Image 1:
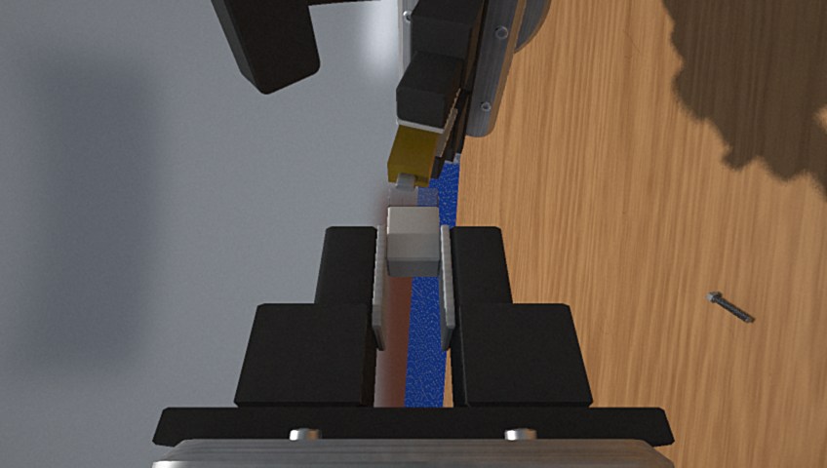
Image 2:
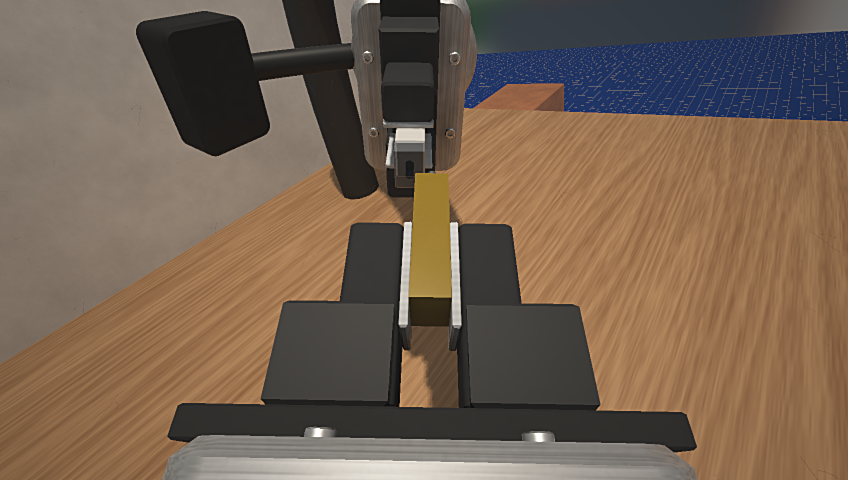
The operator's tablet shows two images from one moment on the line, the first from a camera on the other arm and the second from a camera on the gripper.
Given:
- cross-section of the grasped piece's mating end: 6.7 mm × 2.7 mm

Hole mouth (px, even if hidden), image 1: (413, 198)
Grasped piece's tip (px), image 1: (404, 188)
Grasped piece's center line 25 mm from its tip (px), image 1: (418, 136)
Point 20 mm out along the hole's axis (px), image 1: (413, 151)
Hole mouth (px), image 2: (409, 170)
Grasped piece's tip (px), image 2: (431, 178)
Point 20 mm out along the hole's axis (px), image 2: (407, 205)
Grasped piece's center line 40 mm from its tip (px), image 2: (430, 293)
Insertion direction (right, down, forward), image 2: [0.00, -0.65, 0.76]
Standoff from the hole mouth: 10 mm
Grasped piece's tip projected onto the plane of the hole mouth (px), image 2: (431, 162)
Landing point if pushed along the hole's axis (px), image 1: (404, 212)
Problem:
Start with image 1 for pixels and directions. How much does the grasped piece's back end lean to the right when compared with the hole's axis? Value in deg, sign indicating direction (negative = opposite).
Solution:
11
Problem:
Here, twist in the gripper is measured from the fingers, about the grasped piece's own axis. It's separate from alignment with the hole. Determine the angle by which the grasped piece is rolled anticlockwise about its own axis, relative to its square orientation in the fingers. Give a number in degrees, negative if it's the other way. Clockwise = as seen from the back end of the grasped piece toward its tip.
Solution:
0
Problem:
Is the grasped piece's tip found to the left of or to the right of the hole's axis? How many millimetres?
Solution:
Left, 3 mm
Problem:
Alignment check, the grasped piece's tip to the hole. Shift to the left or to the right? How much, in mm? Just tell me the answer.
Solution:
Right, 3 mm
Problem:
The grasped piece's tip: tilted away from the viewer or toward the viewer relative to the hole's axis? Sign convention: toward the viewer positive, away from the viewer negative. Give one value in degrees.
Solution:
-1
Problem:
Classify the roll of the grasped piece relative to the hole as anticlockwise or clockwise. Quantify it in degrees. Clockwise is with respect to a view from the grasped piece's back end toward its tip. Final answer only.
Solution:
Anticlockwise, 1°
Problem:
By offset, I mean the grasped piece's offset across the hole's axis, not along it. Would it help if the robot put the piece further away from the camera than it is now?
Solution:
No
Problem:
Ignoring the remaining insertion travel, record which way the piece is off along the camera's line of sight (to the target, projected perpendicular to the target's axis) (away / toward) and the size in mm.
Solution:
Away, 7 mm
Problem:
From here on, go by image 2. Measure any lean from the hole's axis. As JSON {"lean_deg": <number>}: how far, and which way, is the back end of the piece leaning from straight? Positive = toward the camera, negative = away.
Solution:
{"lean_deg": -11}
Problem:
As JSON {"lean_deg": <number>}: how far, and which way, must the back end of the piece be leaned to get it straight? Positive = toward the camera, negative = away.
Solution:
{"lean_deg": 11}
